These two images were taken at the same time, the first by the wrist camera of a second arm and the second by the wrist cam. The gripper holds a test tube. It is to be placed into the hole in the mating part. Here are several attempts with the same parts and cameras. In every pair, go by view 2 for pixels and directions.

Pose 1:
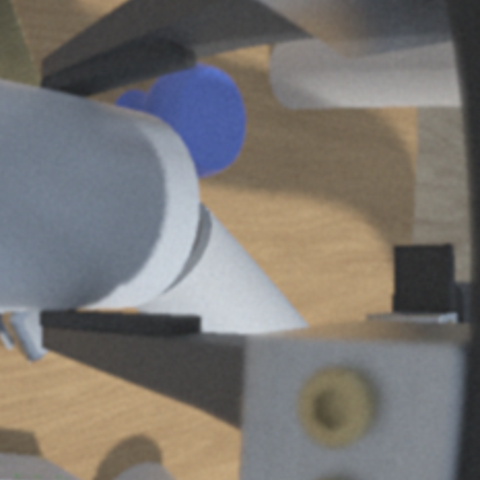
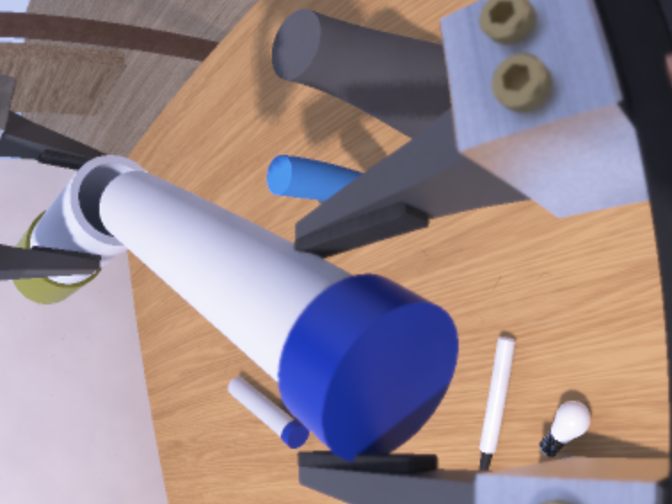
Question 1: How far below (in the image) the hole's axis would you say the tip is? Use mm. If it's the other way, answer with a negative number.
4.3

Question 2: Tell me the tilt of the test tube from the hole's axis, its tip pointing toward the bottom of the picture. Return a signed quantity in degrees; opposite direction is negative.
-32
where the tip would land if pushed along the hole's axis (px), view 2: [120, 214]

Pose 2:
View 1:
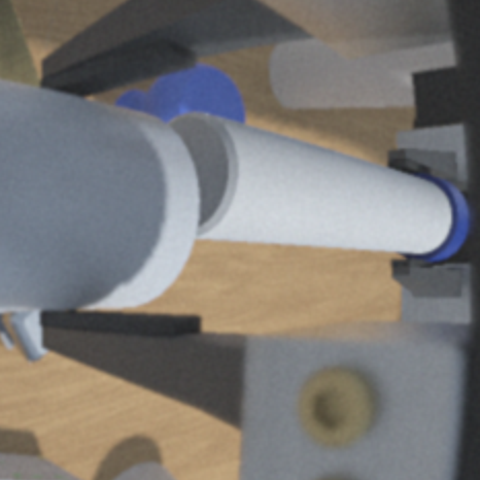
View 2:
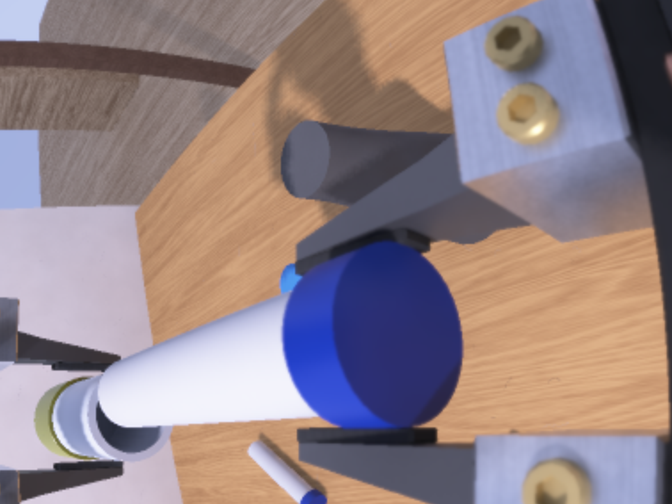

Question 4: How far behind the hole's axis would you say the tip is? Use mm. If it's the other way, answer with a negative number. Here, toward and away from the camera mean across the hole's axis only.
-3.2

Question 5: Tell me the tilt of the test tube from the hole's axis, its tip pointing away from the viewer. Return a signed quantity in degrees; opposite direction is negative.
2
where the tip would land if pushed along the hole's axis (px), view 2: [119, 395]
